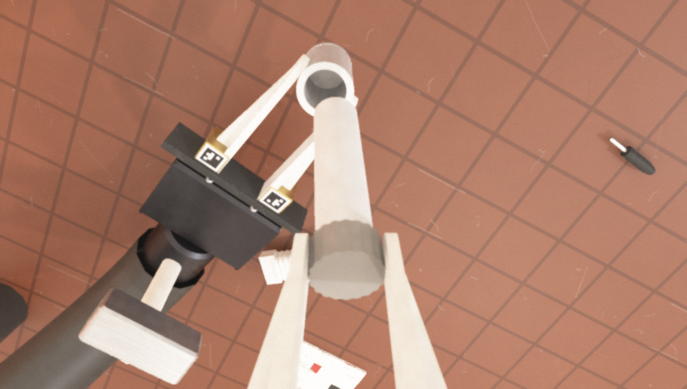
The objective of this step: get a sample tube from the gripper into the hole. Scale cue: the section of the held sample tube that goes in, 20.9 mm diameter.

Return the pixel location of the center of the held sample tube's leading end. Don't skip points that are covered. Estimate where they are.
(335, 115)
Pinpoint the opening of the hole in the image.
(325, 91)
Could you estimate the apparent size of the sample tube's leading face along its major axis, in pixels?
39
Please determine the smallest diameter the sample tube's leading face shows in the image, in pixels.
33
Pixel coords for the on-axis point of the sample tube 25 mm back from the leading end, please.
(337, 145)
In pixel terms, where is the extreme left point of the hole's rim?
(303, 89)
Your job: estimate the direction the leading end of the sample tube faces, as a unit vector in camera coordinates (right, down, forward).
[-0.06, -0.68, 0.73]
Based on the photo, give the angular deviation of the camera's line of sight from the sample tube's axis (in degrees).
32.5
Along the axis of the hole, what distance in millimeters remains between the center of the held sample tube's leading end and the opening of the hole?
26.3 mm
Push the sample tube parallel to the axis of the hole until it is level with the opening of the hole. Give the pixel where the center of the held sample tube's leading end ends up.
(335, 98)
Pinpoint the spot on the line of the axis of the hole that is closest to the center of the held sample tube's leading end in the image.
(323, 107)
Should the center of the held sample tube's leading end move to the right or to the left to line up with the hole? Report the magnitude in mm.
5.8 mm left
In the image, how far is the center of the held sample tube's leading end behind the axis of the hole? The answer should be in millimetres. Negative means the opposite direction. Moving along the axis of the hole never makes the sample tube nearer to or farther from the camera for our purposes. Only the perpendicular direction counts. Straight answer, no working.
3.5
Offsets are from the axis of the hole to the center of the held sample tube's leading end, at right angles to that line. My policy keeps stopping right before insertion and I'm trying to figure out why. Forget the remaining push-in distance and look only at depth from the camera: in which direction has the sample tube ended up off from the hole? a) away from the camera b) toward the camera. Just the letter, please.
a
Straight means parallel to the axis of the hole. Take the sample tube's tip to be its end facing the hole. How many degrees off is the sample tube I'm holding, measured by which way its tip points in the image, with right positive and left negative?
-3.6°
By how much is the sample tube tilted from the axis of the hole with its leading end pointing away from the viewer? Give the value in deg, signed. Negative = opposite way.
-12.7
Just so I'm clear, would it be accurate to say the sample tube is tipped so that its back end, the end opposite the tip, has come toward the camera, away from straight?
No
